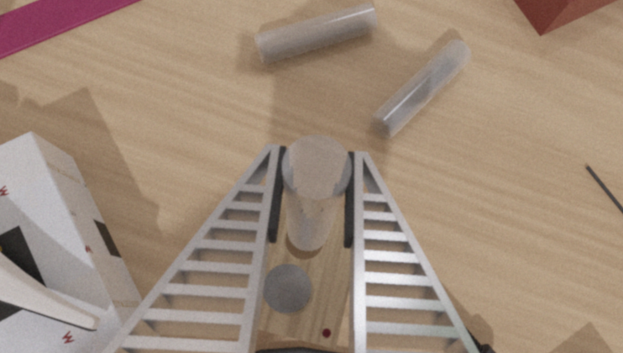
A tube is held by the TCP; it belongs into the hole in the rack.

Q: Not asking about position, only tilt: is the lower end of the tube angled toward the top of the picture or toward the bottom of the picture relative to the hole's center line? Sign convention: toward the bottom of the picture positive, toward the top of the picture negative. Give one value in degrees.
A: 2

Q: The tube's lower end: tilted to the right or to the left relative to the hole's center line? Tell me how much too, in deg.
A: left, 1 degree

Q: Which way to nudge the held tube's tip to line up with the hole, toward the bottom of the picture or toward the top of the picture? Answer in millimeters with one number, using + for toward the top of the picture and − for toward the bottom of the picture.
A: -0.7

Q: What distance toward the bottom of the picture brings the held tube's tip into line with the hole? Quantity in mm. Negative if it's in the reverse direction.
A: 0.7
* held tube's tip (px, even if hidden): [308, 231]
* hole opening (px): [304, 240]
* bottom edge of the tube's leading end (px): [307, 249]
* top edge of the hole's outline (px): [304, 221]
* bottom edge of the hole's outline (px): [304, 259]
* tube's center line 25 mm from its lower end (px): [310, 216]
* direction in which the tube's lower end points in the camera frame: [-0.09, 0.29, 0.95]
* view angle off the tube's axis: 13 degrees

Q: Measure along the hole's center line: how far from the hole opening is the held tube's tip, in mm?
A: Unclear from nearly end-on: roughly 15 to 35 mm. A look from the side would settle it.
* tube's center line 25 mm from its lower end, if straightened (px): [308, 218]
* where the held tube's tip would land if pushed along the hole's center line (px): [307, 238]
